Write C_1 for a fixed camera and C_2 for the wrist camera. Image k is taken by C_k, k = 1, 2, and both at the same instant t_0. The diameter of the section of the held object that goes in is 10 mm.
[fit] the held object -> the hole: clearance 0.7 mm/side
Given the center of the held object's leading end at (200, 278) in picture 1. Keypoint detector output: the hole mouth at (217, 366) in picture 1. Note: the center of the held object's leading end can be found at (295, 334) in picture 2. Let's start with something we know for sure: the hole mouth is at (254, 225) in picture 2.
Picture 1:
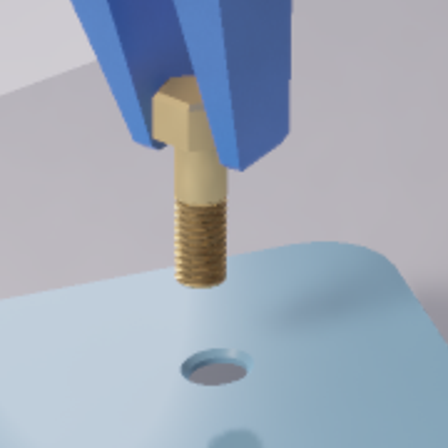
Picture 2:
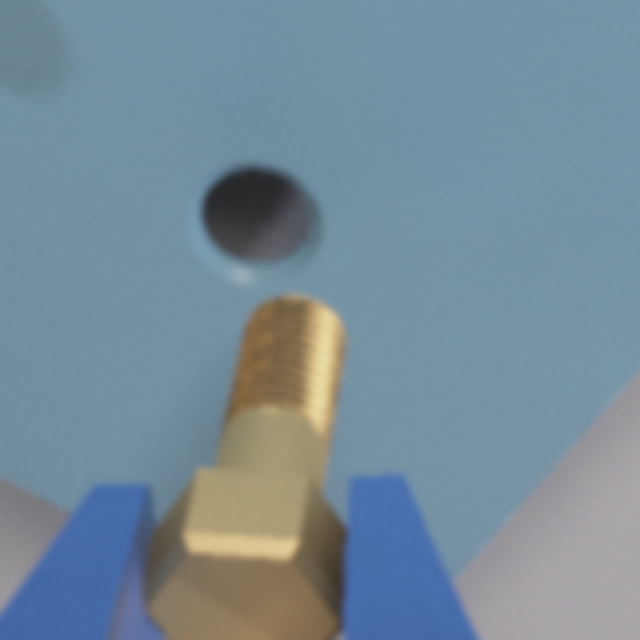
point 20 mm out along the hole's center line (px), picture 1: (207, 274)
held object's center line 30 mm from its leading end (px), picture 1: (201, 131)
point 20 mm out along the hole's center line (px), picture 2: (234, 324)
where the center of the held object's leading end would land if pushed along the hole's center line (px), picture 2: (307, 255)
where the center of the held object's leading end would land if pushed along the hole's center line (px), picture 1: (208, 351)
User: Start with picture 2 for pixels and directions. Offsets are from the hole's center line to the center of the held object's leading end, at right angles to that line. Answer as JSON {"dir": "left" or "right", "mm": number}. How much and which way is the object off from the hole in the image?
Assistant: {"dir": "right", "mm": 5.8}
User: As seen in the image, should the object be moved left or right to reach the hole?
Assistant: Left
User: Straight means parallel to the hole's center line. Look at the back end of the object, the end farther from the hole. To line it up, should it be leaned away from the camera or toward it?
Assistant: Toward it
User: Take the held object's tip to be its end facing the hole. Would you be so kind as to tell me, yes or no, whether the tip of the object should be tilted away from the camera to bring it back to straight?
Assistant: Yes
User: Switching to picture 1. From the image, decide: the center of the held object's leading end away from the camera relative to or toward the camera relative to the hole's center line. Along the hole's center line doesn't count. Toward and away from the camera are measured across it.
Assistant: away
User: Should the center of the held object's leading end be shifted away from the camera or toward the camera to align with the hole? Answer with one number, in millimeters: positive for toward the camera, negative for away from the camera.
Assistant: 6.1
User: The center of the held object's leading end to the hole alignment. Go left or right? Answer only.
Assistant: right
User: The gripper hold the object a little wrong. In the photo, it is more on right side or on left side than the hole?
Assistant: Left side
